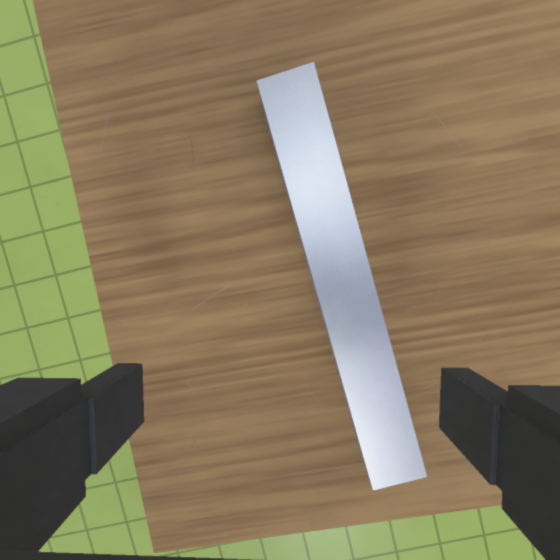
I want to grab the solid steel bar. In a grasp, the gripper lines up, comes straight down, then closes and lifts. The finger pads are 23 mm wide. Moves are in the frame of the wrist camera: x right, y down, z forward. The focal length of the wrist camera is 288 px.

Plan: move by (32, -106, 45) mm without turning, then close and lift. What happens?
It swings in the fingers, since they grip too far from its center of mass.

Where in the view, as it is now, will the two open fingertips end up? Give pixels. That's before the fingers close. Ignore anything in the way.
(243, 159) and (453, 157)

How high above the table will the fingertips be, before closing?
6 mm
